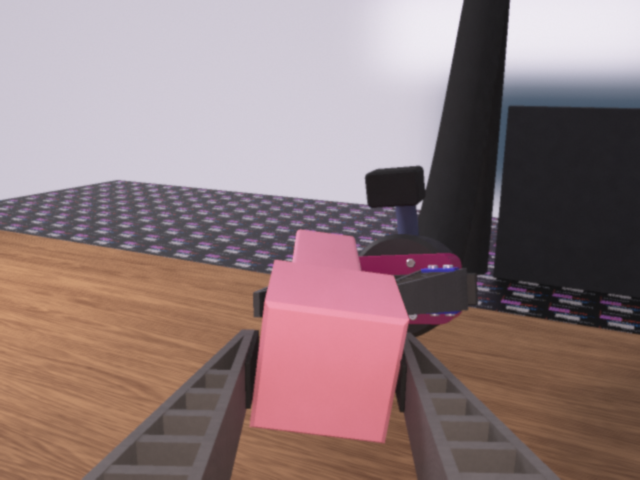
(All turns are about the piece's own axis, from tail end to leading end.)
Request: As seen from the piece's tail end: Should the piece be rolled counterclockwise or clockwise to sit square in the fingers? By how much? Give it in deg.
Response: counterclockwise, 7°
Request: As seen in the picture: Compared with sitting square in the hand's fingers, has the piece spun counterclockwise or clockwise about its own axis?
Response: clockwise
